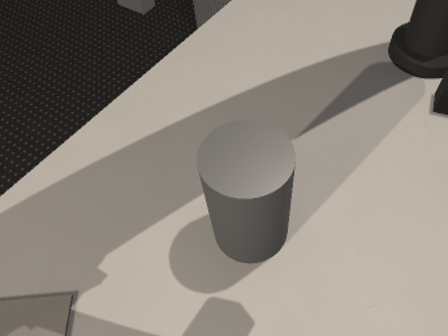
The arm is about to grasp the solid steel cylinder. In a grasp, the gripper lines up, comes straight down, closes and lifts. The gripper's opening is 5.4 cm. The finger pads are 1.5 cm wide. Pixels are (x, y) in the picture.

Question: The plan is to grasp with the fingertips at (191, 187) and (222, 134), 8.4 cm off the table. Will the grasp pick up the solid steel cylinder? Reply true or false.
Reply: false
